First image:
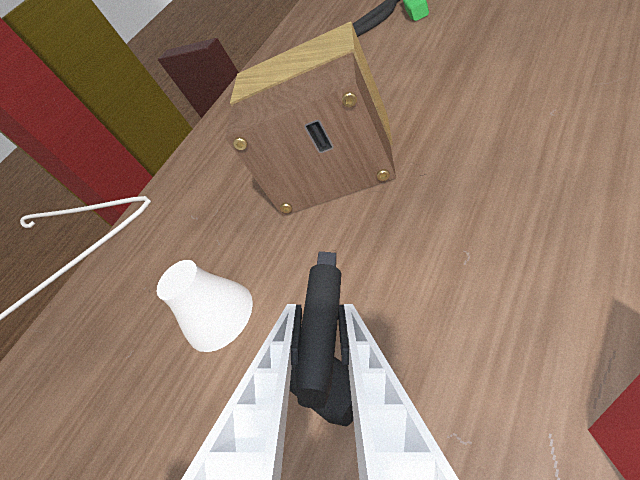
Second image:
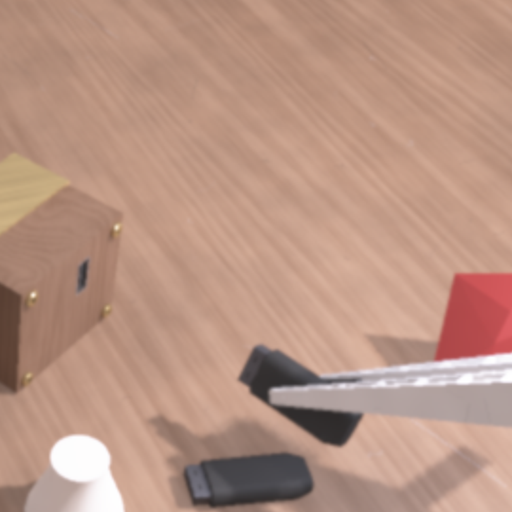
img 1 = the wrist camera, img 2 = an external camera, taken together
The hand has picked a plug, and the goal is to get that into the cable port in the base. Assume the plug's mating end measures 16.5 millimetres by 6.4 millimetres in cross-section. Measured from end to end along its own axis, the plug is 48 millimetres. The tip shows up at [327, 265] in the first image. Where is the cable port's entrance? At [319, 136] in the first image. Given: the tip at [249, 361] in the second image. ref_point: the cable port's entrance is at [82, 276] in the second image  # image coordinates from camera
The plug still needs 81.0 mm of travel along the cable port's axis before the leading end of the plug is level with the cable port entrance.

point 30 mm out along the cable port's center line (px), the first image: [319, 177]
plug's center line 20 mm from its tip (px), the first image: [321, 313]
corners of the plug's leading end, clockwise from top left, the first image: [318, 250], [336, 252], [335, 279], [318, 277]
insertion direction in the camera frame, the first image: [0.00, -0.74, 0.67]
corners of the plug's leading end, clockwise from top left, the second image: [254, 345], [262, 343], [244, 377], [236, 380]
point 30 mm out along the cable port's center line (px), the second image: [139, 308]
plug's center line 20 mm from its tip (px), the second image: [290, 389]
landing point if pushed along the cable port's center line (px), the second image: [87, 272]
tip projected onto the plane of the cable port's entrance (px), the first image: [325, 134]
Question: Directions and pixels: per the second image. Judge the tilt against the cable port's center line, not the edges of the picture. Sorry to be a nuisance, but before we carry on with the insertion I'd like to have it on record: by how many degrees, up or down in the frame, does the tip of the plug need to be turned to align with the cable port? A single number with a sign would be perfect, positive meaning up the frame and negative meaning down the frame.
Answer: -5°
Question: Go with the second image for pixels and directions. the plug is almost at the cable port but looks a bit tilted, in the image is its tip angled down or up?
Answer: its tip is angled up.
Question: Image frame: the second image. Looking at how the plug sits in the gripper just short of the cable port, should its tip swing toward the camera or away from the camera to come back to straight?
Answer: Its tip should swing 5° toward the camera.
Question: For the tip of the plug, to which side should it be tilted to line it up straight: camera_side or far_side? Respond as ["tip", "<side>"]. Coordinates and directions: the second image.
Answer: ["tip", "camera_side"]
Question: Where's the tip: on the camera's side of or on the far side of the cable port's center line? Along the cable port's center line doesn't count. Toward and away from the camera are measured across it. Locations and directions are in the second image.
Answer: far side
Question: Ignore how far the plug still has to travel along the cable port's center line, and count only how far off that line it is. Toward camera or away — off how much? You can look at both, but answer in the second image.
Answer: 2.2 mm away from the camera.
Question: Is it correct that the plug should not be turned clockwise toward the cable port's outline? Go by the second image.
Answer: Yes
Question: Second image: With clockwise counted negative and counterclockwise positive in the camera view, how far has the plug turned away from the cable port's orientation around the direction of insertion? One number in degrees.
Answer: -25°
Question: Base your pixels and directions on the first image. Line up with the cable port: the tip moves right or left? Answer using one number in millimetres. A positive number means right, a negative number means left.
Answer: -3.0
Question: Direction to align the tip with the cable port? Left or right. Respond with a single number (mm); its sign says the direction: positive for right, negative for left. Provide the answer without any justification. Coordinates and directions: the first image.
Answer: -3.0
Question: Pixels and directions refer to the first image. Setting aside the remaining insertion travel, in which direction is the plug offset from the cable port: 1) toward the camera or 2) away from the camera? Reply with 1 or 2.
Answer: 1
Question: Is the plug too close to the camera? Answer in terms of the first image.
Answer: Yes.
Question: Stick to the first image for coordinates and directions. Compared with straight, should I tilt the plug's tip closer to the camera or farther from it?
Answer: Farther from the camera.
